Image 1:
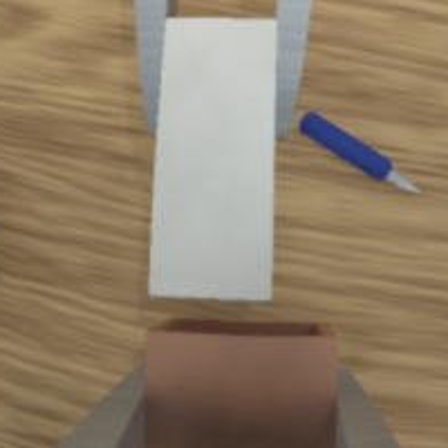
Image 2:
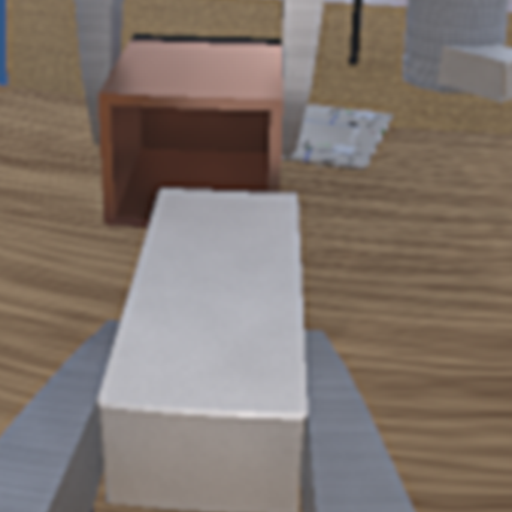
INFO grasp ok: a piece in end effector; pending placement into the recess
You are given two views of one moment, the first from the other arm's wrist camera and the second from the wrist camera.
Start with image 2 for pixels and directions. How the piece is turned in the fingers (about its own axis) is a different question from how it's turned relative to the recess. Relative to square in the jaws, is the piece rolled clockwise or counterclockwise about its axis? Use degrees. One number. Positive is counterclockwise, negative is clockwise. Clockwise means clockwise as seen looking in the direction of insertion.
0
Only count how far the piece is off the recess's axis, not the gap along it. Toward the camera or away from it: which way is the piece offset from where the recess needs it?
Away
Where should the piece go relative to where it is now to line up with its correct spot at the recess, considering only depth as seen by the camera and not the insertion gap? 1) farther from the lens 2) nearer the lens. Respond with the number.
2
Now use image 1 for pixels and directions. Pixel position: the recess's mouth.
(245, 327)
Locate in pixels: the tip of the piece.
(214, 297)
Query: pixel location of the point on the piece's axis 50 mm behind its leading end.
(219, 134)
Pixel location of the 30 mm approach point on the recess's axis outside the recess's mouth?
(247, 219)
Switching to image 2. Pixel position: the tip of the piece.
(227, 235)
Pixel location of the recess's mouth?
(189, 166)
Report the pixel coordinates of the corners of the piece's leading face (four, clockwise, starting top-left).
(163, 189), (294, 195), (290, 277), (164, 271)
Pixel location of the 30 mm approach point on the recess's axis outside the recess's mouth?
(176, 221)
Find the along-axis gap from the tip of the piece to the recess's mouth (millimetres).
7.1 mm
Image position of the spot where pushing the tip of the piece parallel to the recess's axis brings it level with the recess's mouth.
(229, 222)
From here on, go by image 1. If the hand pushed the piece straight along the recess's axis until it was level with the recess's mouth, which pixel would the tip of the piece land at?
(213, 320)
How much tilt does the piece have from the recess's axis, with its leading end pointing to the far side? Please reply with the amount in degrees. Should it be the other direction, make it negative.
0
